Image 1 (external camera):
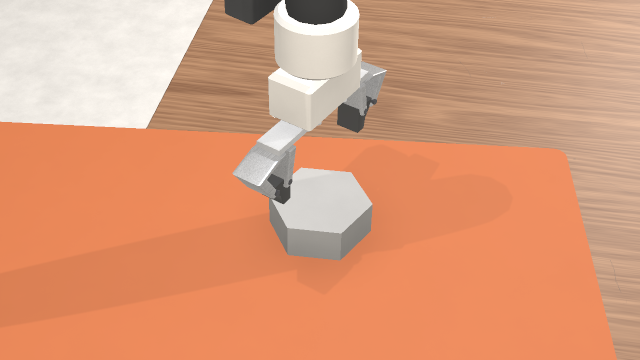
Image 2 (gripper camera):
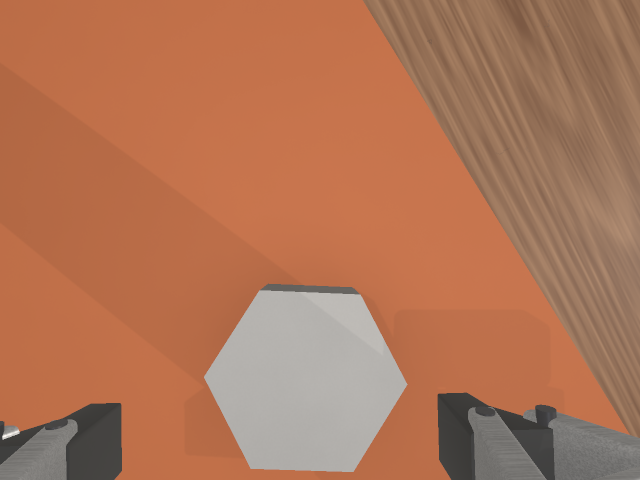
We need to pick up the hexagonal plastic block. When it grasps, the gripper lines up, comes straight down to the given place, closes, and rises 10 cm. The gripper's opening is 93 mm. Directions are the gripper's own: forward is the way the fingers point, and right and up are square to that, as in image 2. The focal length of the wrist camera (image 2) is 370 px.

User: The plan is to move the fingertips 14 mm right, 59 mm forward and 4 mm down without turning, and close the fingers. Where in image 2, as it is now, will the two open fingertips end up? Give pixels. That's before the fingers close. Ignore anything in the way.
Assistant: (220, 379) and (425, 373)

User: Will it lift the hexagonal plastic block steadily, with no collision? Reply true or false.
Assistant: false

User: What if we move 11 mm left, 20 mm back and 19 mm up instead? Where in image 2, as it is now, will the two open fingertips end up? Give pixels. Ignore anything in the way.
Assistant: (33, 400) and (420, 389)

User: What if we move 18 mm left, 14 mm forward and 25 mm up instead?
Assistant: (87, 341) and (367, 334)
